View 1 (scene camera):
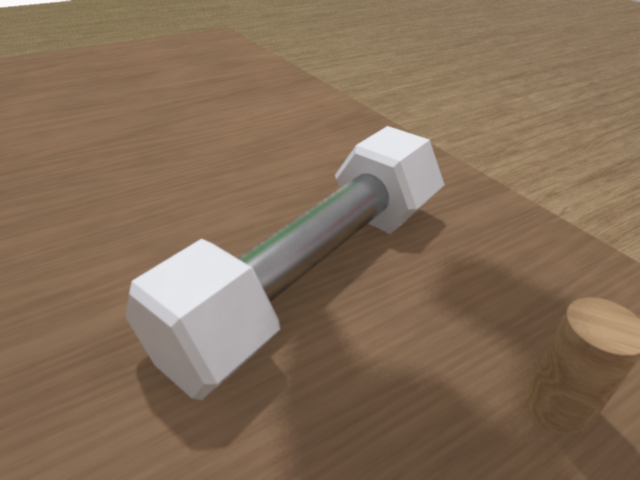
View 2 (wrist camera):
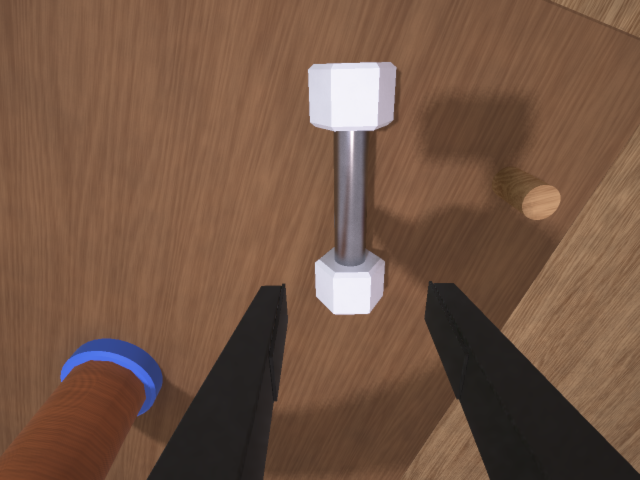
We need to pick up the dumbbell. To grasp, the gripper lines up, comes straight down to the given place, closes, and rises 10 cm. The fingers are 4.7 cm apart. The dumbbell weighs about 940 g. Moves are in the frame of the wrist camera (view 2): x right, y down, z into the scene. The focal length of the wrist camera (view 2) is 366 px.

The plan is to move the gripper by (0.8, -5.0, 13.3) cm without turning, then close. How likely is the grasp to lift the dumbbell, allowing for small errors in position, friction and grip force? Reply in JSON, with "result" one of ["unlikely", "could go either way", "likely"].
{"result": "could go either way"}
